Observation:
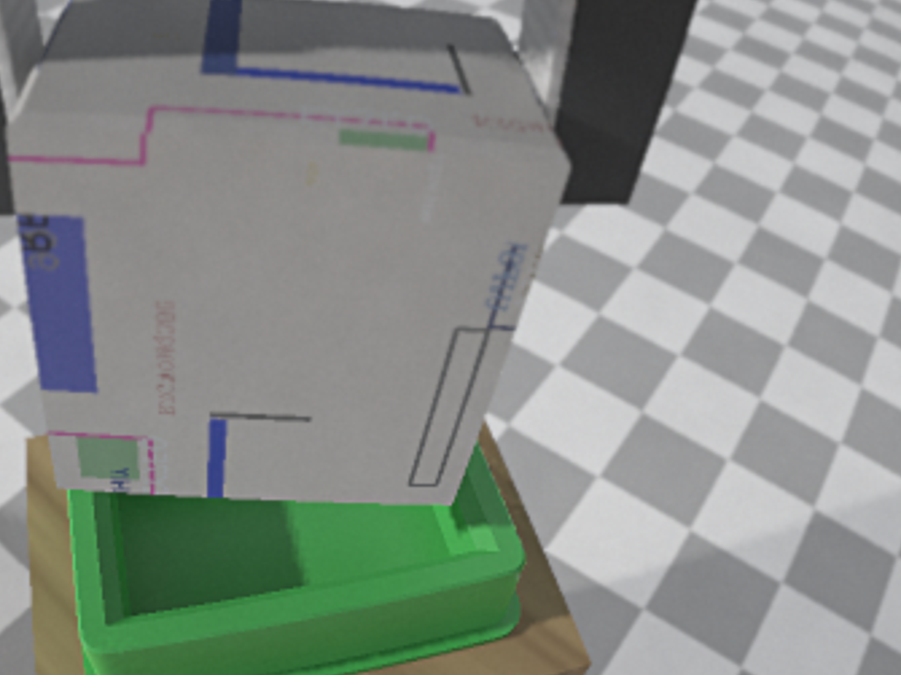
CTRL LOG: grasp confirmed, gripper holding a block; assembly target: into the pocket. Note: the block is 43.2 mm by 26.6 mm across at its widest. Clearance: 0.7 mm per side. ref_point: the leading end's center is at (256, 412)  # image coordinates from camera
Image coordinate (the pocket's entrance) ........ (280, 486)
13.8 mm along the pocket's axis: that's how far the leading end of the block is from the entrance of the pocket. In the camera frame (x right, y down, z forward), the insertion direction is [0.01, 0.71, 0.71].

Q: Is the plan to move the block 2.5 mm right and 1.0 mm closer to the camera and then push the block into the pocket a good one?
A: Not yet. Tilt the block's top 6° left, pivoting on its leading end. Roll it 11° counterclockwise, as seen from its top. Then make that move, and guide it straight in.

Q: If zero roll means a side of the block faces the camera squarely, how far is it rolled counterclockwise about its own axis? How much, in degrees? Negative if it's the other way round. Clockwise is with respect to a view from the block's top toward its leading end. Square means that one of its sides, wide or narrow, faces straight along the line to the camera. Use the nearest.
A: 4
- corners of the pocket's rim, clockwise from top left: (101, 431), (414, 379), (479, 541), (120, 609)
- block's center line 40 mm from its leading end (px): (285, 113)
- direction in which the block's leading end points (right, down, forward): [-0.09, 0.72, 0.69]
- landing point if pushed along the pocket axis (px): (260, 480)
